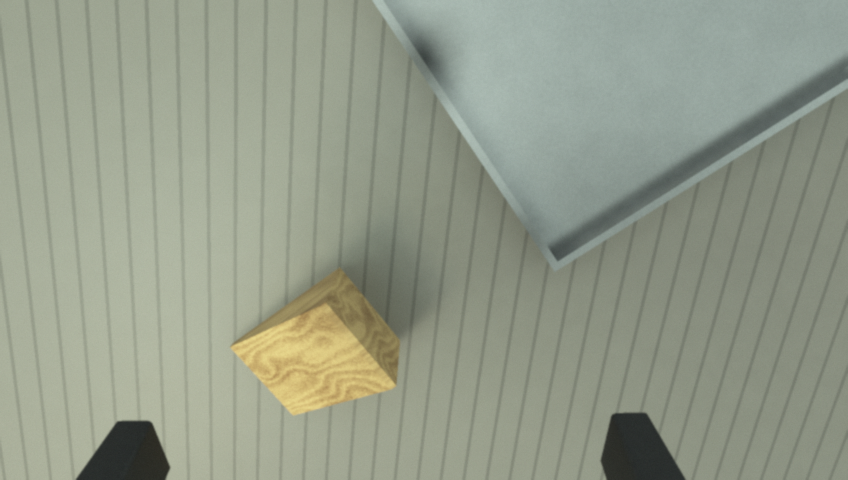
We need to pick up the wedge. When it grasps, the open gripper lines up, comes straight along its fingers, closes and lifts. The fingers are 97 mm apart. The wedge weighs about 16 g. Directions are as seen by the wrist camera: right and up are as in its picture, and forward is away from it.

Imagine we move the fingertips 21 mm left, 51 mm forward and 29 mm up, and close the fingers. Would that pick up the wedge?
No

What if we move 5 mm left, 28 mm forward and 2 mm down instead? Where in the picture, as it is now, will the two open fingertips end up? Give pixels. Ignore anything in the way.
(191, 416) and (553, 410)

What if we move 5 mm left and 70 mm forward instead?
(241, 371) and (524, 366)

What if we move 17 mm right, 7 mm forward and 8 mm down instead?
(248, 469) and (667, 462)

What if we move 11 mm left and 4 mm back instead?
(101, 453) and (561, 446)
